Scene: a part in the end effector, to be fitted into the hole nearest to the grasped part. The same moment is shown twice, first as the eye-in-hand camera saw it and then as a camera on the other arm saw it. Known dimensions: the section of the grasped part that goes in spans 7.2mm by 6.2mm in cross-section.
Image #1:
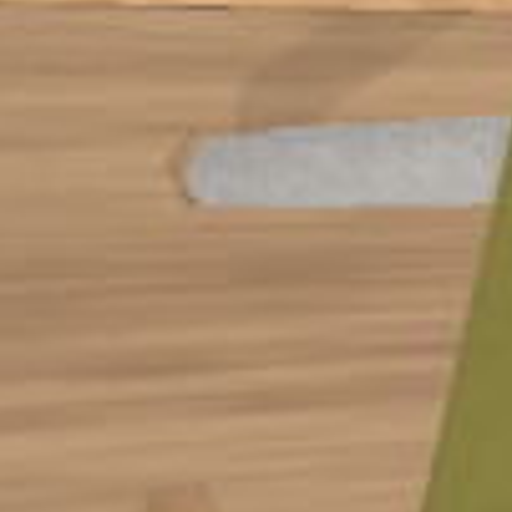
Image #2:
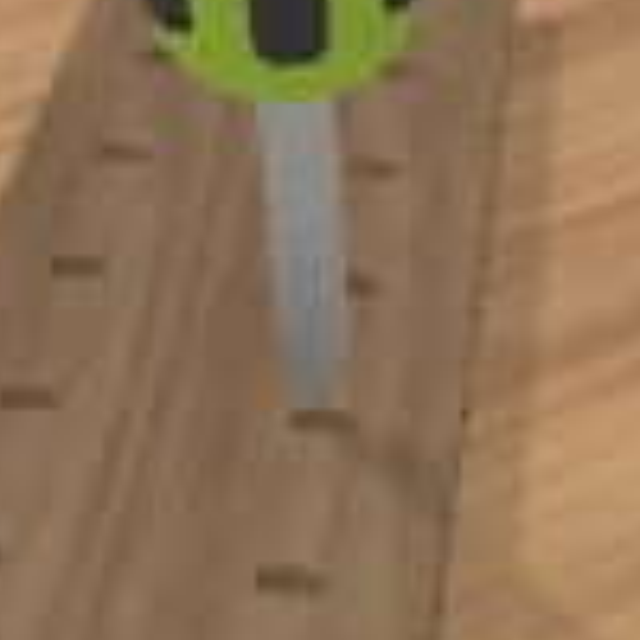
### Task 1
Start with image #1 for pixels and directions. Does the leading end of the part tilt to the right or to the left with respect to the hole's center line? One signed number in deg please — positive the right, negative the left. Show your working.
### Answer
Leading end at (216, 170)
30 mm back along its center line: (424, 162)
If it were straight, that would be at (235, 158)
The difference has a component of 194.2 px to the right
At about 12.5 px/mm, that's 194.2 / 12.5 = 15.5 mm
Its back end leans asin(15.5 / 30) = 31° that way, so its leading end points to the left
So: -31

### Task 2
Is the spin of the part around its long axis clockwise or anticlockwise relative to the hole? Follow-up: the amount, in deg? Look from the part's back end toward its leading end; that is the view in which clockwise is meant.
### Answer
anticlockwise, 3°

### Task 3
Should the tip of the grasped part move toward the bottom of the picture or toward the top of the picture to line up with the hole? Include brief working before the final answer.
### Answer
Leading end at (216, 170), hole at (214, 163)
Gap along the axis ≈ 6.0 mm
Pushed straight in, it lands at (213, 172)
Its miss has a component of 9.1 px toward the bottom of the picture
Scale that way ≈ 10.72 px/mm
Offset = 9.1 / 10.72 = 0.8 mm
So: up
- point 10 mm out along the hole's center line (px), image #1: (219, 159)
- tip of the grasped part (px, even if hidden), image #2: (317, 369)
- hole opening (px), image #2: (324, 418)
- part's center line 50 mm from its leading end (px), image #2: (294, 99)
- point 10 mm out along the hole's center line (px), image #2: (326, 337)
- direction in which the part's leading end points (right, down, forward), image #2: [0.15, 0.43, 0.89]
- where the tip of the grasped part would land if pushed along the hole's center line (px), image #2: (316, 417)
